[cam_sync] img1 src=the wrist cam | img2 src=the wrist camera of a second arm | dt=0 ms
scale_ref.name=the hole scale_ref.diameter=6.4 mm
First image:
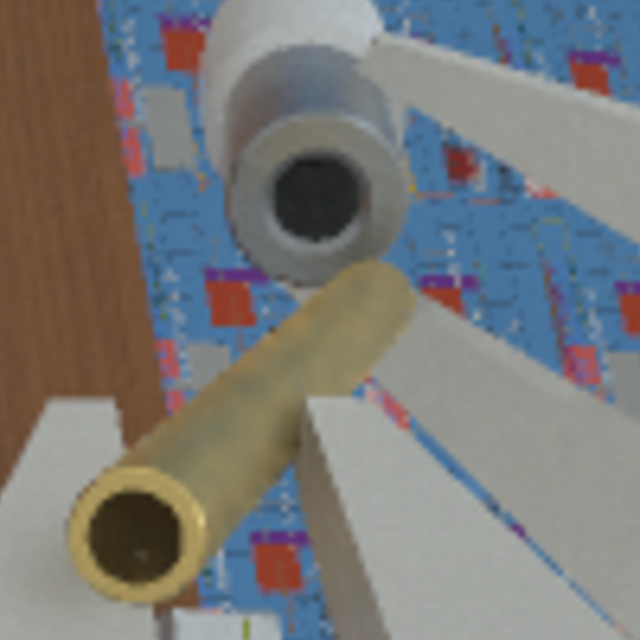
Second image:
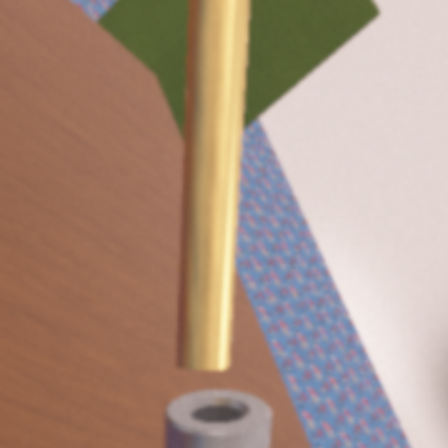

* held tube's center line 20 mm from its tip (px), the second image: (211, 177)
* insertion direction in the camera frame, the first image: [0.16, -0.41, 0.90]
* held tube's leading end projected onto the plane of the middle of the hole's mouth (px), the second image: (200, 430)
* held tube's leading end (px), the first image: (370, 304)

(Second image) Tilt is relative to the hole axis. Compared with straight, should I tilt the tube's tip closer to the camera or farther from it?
Farther from the camera.

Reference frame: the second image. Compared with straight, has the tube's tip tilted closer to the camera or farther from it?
Closer to the camera.
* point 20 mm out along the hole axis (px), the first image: (329, 282)
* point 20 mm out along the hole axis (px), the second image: (223, 244)
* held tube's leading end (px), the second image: (202, 366)
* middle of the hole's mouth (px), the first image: (316, 201)
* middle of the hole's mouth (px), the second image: (217, 409)
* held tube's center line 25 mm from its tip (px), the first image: (317, 356)

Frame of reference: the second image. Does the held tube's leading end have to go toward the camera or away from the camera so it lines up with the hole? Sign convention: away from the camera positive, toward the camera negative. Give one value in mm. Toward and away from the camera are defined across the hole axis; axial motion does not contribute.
6

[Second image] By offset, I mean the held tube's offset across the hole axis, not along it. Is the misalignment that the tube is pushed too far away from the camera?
No
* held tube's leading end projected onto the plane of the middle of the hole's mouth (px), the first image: (364, 271)

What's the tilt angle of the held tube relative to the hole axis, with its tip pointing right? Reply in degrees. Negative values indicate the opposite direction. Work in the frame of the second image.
-1
